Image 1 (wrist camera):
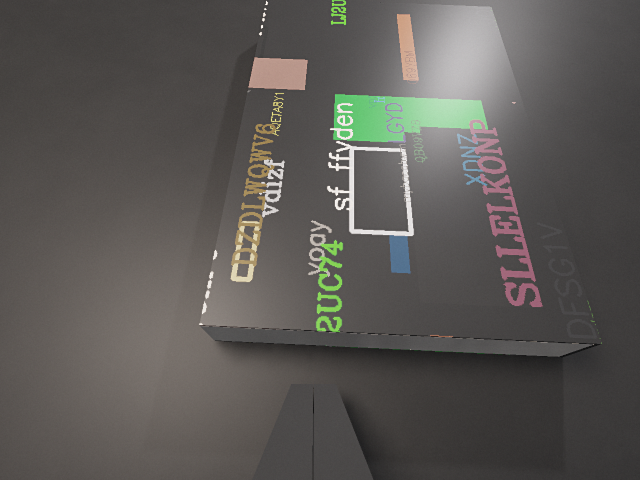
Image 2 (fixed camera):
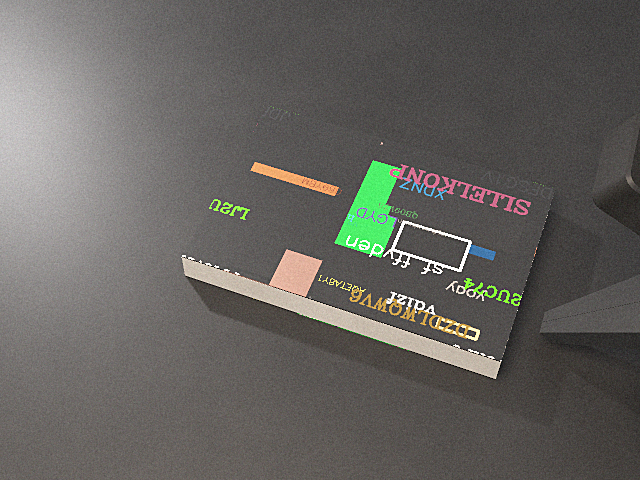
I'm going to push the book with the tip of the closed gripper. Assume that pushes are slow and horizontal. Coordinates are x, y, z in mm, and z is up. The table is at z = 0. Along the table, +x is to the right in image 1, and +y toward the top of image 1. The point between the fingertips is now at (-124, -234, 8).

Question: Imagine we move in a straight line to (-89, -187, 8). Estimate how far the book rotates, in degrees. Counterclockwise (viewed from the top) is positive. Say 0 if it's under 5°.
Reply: 9
